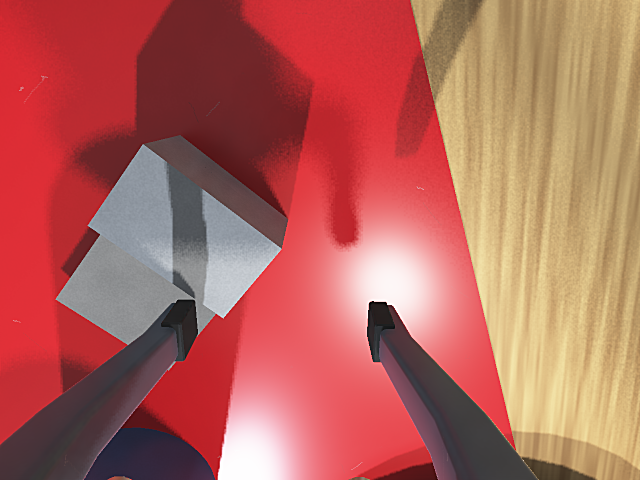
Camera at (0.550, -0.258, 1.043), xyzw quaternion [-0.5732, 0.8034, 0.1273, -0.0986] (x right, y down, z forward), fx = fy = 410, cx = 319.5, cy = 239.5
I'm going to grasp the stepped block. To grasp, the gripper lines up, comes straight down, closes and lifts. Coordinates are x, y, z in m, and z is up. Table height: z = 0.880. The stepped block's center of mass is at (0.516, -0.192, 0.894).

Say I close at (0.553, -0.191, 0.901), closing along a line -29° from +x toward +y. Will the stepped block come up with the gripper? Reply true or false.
false
